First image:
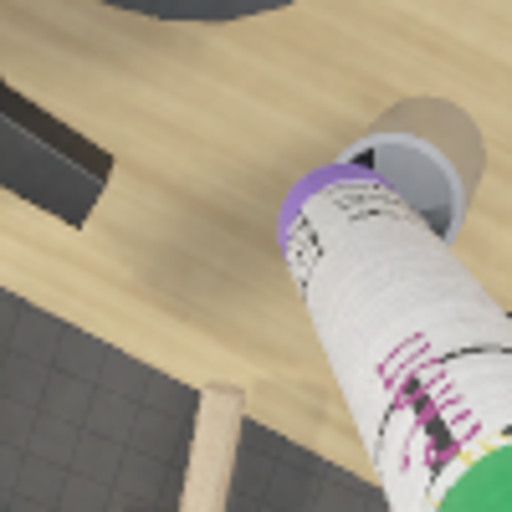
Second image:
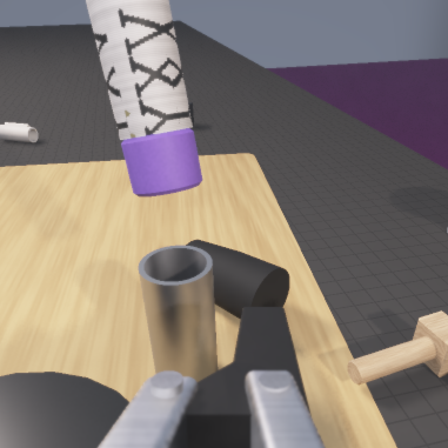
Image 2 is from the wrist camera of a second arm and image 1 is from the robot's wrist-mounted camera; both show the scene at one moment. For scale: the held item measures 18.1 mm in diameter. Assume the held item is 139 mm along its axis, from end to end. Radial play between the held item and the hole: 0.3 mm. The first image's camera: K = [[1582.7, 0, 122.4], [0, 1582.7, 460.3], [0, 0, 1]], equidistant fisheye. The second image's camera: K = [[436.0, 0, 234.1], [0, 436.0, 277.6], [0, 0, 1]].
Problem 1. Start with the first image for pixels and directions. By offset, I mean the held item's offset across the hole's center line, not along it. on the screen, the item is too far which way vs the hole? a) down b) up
b

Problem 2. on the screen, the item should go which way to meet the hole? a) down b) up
a

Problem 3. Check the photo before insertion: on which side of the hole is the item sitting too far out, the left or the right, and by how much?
The left, 4.1 mm

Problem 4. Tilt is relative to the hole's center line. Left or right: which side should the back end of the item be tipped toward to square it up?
Left
